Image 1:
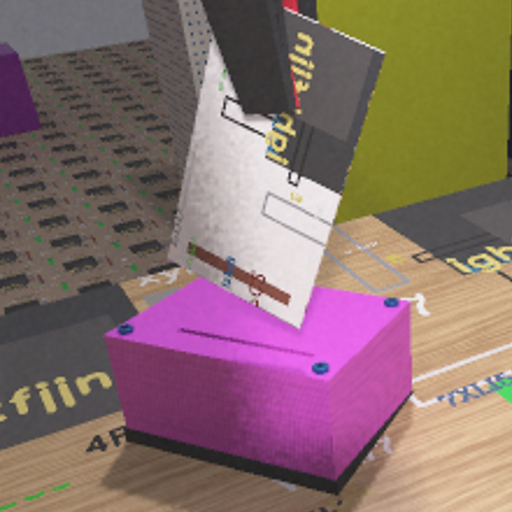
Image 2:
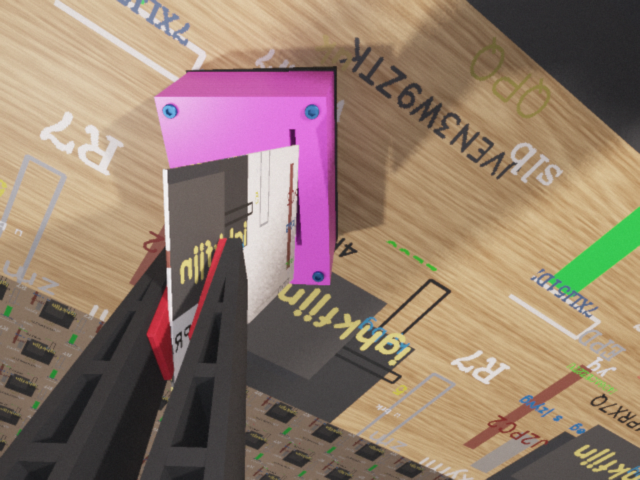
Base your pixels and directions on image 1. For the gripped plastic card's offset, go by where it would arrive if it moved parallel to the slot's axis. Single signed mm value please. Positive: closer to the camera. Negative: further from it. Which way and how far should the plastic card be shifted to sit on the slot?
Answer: -1.9
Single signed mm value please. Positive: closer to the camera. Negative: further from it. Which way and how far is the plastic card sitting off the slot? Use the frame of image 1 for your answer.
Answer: 1.9
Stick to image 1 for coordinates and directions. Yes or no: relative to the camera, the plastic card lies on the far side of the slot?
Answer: No
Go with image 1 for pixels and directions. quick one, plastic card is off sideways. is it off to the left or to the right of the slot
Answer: to the left
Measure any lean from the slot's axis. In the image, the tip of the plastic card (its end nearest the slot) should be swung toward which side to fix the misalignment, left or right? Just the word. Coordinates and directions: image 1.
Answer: right
